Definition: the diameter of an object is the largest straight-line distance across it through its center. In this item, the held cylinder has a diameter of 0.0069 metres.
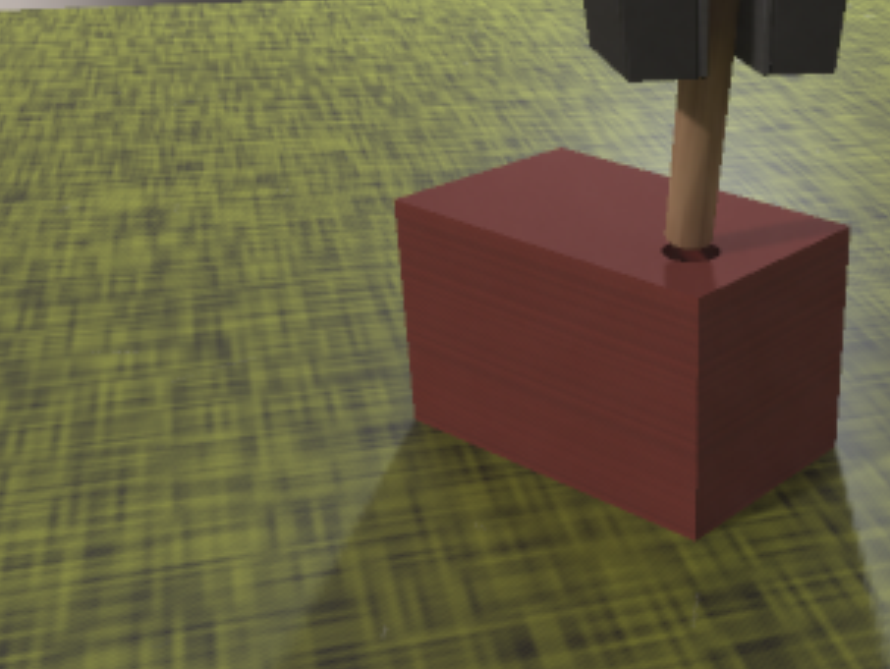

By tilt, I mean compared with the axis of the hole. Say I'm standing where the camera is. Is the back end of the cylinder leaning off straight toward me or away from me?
Toward
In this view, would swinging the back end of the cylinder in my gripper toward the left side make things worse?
No
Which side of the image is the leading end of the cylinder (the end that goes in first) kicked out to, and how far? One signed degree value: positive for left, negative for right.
4°
